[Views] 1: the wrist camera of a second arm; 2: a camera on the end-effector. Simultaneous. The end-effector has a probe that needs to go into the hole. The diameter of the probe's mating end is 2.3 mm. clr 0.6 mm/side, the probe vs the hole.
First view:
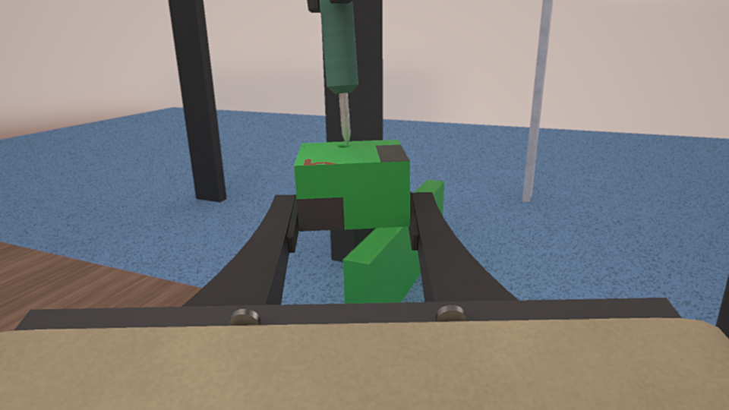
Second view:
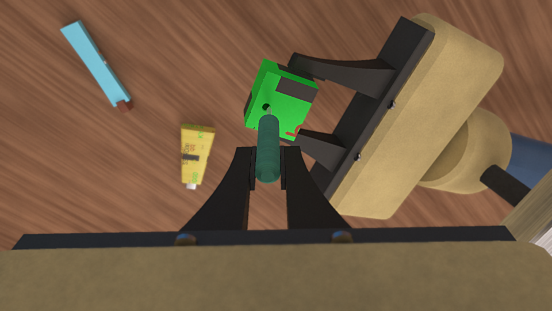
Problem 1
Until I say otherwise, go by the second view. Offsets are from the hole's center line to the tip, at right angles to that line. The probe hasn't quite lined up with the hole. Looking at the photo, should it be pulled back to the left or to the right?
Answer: It should be pulled back to the left.
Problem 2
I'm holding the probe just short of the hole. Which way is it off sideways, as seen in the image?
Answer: Right.
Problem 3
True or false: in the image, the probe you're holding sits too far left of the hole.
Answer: False
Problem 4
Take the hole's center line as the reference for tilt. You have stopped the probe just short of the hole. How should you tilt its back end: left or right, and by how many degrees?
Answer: Right, 6°
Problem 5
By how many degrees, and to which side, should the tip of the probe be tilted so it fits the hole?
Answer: 6° to the left
